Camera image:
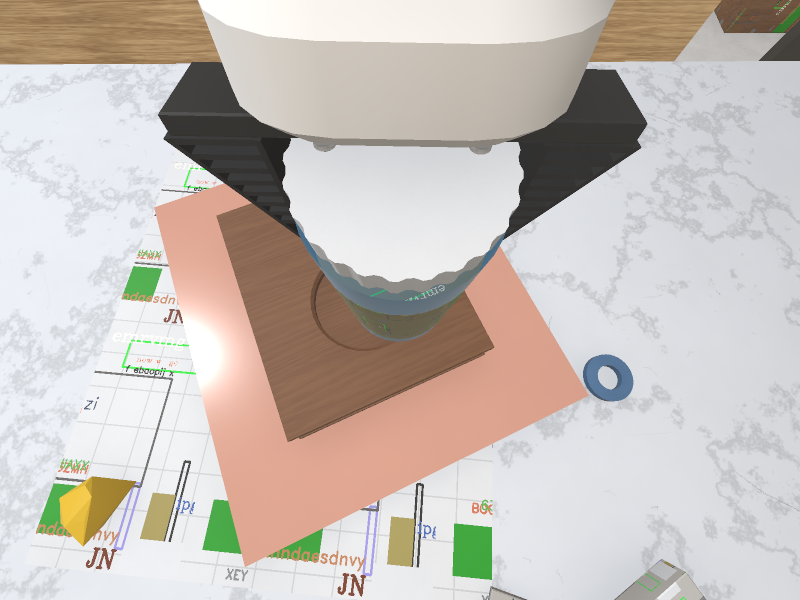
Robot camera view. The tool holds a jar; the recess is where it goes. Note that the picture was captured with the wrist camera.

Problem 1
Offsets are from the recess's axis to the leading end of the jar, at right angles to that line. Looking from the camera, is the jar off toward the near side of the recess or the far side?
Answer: Near side

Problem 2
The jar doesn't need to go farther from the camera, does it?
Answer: Yes, it does.

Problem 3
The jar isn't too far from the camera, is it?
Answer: No, it isn't.

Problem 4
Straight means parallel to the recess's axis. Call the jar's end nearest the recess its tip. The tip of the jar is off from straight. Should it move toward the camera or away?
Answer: toward

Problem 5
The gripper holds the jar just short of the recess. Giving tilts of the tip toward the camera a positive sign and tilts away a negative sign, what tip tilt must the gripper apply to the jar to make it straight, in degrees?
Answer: +7°

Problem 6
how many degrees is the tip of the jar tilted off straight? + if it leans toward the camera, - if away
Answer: -7°

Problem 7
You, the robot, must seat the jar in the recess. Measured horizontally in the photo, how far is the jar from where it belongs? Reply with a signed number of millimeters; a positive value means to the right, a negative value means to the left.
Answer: +23 mm

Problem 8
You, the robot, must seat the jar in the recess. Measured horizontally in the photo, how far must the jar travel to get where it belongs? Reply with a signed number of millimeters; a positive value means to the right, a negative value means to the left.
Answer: -23 mm

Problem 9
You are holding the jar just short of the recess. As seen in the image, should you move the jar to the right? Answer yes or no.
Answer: No
